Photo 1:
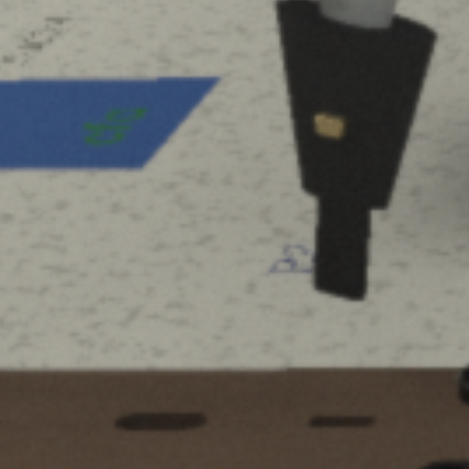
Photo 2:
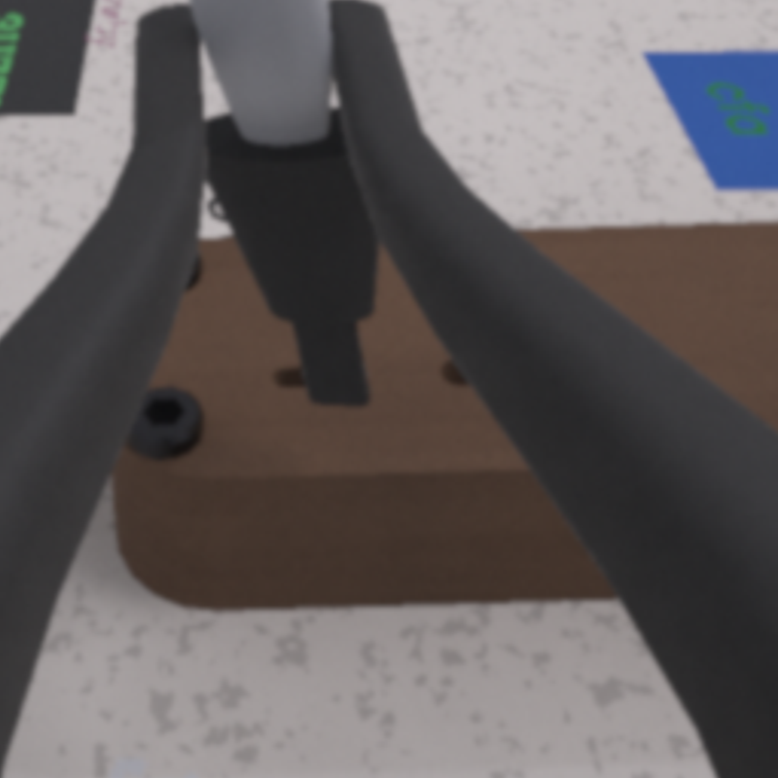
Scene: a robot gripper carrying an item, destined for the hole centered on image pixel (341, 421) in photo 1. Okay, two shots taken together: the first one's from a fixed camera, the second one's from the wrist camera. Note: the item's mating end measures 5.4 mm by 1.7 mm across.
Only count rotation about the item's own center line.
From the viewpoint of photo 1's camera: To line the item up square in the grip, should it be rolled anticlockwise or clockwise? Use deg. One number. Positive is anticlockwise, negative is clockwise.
17.5
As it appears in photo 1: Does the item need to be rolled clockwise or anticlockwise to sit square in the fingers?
Anticlockwise
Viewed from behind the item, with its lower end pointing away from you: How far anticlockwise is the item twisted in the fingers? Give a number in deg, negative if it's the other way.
-17.5
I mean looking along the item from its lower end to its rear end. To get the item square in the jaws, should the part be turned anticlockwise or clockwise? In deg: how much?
17.5° clockwise
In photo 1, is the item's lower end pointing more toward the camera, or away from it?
Away
